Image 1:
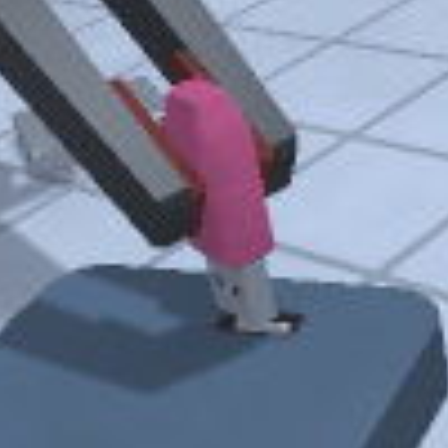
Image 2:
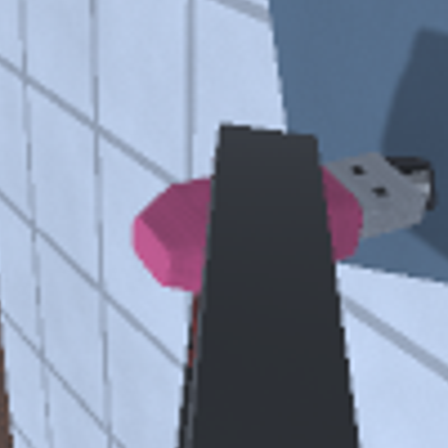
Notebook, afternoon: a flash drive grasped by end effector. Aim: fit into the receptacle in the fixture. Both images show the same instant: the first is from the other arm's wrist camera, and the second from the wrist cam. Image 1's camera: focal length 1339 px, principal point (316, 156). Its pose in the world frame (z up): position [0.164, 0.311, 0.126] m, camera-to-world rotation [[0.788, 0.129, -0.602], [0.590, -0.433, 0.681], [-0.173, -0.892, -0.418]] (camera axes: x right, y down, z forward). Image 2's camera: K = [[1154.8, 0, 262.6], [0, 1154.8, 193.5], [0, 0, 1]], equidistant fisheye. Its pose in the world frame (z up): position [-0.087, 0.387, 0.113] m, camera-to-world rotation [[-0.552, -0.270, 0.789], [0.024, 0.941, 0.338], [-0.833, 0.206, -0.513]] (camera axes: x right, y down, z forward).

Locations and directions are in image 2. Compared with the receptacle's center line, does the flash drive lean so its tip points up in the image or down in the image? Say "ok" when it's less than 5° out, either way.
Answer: ok
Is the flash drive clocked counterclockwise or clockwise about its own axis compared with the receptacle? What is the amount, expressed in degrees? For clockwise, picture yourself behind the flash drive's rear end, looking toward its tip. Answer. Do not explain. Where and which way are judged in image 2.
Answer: 30° clockwise
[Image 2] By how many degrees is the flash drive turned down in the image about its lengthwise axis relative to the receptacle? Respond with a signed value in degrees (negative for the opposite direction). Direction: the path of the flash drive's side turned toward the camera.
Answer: +30
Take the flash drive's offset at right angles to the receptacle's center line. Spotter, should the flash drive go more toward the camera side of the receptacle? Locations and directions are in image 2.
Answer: No
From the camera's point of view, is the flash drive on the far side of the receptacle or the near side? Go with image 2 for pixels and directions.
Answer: The near side
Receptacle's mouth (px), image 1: (259, 322)
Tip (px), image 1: (246, 310)
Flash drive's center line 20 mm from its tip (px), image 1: (221, 201)
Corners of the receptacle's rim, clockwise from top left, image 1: (232, 310), (300, 317), (287, 334), (218, 327)
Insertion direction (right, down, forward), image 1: [0.17, 0.89, 0.42]
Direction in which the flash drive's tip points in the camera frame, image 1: [0.17, 0.89, 0.42]
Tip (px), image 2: (398, 186)
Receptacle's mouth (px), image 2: (400, 182)
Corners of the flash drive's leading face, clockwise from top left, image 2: (375, 150), (428, 196), (421, 223), (369, 176)
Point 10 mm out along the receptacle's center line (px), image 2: (344, 196)
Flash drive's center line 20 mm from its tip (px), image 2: (278, 217)
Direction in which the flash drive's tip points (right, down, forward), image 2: [0.83, -0.21, 0.51]
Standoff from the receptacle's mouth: 2.0 mm
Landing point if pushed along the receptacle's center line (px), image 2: (409, 183)
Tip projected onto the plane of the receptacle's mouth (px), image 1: (249, 321)
